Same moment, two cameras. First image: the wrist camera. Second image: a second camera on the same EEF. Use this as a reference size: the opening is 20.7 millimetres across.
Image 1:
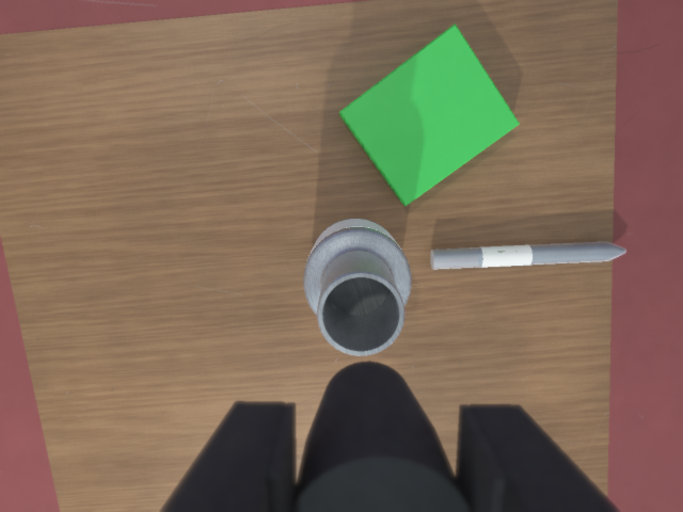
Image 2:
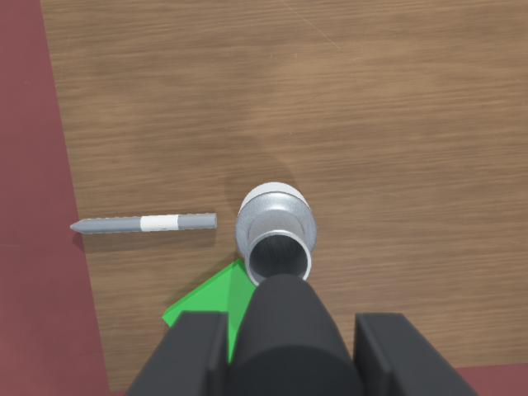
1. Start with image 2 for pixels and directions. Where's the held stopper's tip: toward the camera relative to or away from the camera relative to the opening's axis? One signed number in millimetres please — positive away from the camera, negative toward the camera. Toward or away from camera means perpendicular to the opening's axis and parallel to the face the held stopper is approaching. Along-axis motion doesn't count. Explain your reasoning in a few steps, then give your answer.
Image 2: tip at x=284, y=306, opening at x=278, y=263
Image 1: tip at x=367, y=402, opening at x=360, y=314
Let g be the gap along the axis, d the offset away from image 2's camera, and s the offset to the right in image 2
s ≈ 0.5 mm
In image 2 it looks 10.1 mm out along the axis: 0.35 g + 0.94 d - 0.01 s = 10.1
In image 1 it looks 16.1 mm out along the axis: 0.3 g - 0.95 d - 0.02 s = 16.1
Solving: g = 40.3 mm, d = -4.2 mm
Answer: -4.2
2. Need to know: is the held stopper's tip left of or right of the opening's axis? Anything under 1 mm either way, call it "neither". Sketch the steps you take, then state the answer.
Tip at x=284, y=306, opening at x=278, y=263
Gap along the axis ≈ 39.8 mm
Pushed straight in, it lands at x=278, y=251
Its miss has a component of 1.4 px right
Scale that way ≈ 2.86 px/mm
Offset = 1.4 / 2.86 = 0.5 mm
Answer: neither
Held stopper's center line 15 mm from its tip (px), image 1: x=371, y=451
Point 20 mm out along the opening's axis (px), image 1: x=363, y=341
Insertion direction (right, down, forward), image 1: [0.01, -0.17, 0.98]
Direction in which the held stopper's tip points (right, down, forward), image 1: [0.01, -0.17, 0.98]
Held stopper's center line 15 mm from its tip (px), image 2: x=287, y=342
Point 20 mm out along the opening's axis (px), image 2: x=280, y=287
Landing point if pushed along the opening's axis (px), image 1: x=360, y=330
